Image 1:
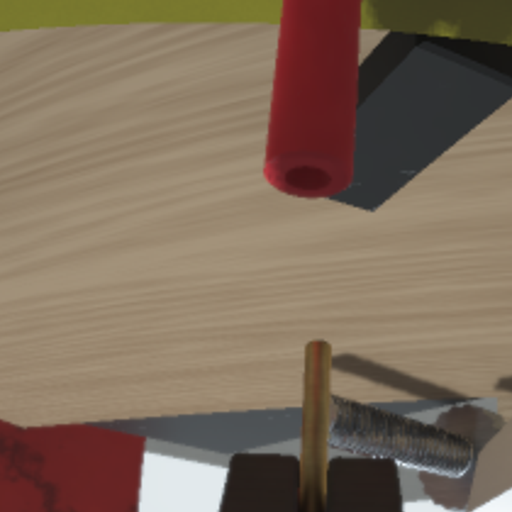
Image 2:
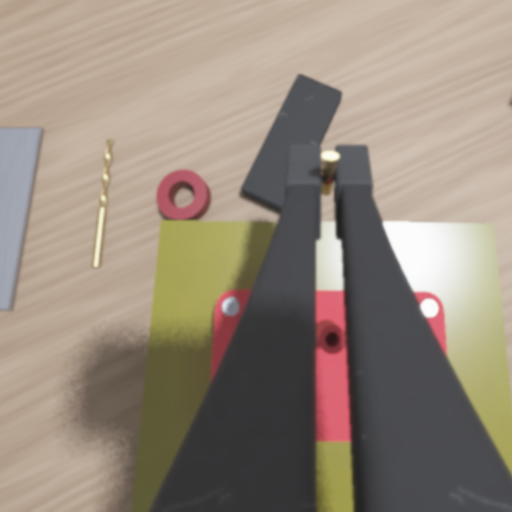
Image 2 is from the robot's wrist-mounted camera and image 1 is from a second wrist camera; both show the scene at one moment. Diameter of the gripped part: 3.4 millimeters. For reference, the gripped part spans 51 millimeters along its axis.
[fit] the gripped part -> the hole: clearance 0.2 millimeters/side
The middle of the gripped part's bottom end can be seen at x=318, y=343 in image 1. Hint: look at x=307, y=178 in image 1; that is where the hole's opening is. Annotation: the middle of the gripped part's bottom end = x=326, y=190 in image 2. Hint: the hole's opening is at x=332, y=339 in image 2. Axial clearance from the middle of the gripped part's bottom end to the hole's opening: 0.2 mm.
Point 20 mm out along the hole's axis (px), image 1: x=290, y=406
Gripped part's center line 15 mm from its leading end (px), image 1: x=314, y=455
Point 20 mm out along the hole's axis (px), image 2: x=336, y=345
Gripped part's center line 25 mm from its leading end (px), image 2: x=327, y=176
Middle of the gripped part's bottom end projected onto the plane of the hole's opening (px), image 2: x=326, y=190
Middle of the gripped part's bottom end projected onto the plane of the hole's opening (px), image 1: x=318, y=342
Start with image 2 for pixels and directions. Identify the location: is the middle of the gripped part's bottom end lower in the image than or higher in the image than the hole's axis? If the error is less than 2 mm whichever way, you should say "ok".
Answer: Higher
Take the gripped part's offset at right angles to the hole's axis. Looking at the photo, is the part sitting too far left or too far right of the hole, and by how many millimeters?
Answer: Too far left, 1.5 mm
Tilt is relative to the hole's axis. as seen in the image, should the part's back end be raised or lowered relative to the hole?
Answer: it should be raised.
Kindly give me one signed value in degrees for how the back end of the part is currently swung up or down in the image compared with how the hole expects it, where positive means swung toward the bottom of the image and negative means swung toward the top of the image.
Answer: +2°
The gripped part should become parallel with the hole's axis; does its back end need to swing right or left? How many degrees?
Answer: 1 degree right
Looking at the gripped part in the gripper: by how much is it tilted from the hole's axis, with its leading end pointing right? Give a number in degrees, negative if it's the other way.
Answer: 1
